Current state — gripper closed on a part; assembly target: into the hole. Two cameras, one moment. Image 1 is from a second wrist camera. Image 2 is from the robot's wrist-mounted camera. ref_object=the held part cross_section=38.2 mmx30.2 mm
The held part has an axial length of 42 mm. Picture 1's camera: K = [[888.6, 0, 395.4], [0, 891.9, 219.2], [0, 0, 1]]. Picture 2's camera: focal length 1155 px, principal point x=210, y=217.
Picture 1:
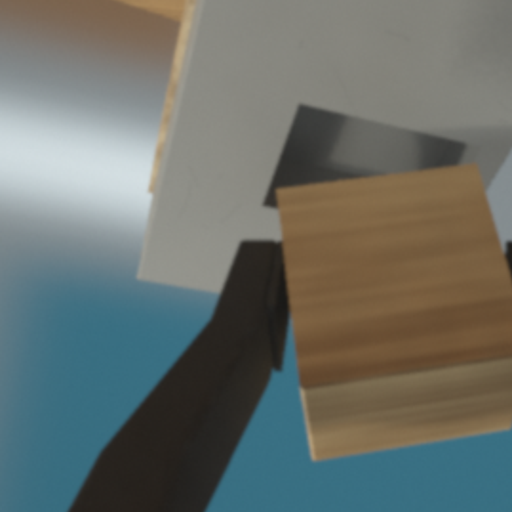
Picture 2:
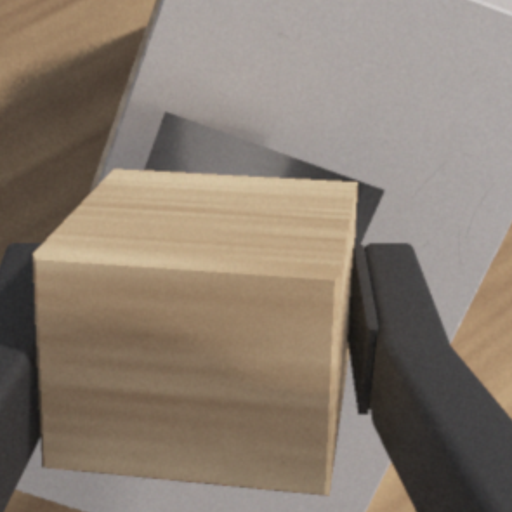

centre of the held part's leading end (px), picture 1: x=378, y=222
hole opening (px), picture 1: x=369, y=177
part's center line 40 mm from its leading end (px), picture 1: x=414, y=403
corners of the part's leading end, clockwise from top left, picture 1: x=279, y=188, x=473, y=163, x=463, y=251, x=292, y=275
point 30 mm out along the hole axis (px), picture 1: x=372, y=291
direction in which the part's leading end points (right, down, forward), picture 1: [-0.17, -0.79, 0.59]
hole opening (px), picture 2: x=243, y=231
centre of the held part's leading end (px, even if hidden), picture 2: x=232, y=265
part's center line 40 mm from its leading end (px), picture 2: x=184, y=373
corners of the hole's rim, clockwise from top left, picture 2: x=165, y=111, x=385, y=190, x=316, y=343, x=107, y=271
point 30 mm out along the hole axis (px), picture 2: x=240, y=311
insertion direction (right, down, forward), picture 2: [0.04, -0.38, 0.93]
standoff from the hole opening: 13.1 mm
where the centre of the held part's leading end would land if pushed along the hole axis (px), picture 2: x=234, y=233
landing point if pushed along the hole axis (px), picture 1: x=376, y=175

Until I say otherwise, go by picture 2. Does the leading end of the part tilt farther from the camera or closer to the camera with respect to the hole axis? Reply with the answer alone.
farther

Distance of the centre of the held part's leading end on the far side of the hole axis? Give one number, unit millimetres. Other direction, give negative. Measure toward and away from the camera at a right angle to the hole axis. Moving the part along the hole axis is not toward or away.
0.5

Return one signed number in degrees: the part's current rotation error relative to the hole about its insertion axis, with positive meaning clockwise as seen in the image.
-20

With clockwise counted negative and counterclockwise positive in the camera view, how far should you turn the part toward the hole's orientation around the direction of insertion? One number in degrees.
-20°

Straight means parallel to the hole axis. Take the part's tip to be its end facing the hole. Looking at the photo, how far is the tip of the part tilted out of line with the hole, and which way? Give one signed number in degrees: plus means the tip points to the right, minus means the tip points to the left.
8°
